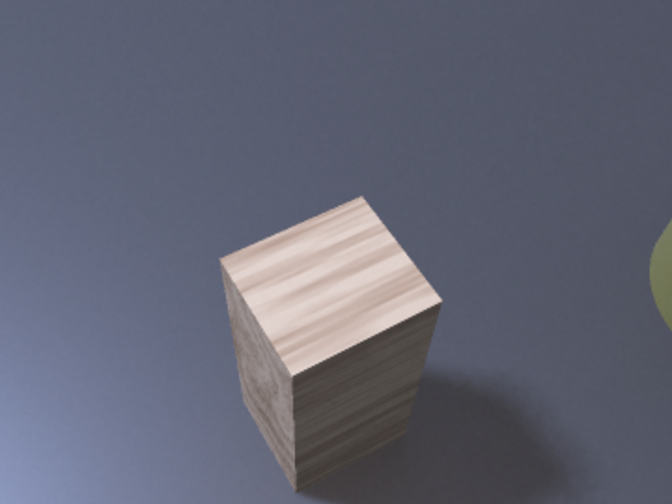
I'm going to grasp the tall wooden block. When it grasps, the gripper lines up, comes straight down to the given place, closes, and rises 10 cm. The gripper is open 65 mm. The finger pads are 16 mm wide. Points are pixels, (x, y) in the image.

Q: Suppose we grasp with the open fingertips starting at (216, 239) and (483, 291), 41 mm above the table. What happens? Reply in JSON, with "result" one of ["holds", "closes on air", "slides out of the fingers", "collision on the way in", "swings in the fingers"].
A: {"result": "slides out of the fingers"}
